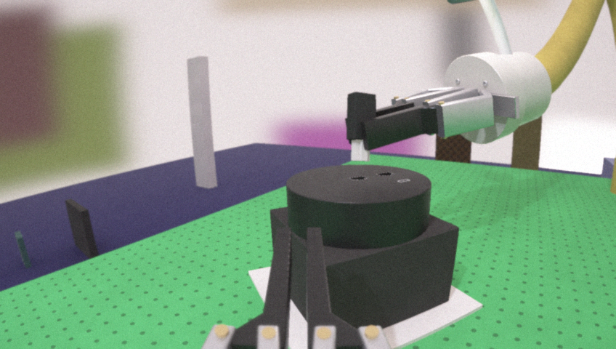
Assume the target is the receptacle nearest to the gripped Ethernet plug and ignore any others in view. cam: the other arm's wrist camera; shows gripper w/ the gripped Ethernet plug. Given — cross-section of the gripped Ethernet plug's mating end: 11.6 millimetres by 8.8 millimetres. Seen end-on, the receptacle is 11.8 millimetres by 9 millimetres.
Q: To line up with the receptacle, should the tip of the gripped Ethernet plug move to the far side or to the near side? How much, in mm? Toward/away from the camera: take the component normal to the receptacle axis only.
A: Unclear from this view: probably between 6.0 mm to the near side and 7.0 mm to the far side. A closer look or another angle would help.
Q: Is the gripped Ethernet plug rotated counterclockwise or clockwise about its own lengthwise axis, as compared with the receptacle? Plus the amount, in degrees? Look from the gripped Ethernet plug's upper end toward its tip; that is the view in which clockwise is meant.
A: Can't tell exactly from this view: probably between 10° clockwise and 20° counterclockwise. A closer look or another angle would help.
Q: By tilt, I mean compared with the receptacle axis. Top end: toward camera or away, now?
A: away
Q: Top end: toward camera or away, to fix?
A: toward
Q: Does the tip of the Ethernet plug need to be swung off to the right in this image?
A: Yes.
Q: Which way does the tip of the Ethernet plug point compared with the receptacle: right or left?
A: Left
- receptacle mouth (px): (358, 178)
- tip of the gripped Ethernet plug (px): (360, 161)
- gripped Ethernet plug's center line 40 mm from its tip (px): (361, 106)
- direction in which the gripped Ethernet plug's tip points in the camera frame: [-0.03, 1.00, 0.02]
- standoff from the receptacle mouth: 13.3 mm
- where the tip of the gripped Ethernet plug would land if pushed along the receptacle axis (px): (360, 179)
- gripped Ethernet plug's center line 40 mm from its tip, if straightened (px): (359, 105)
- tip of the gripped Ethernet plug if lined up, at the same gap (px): (358, 160)
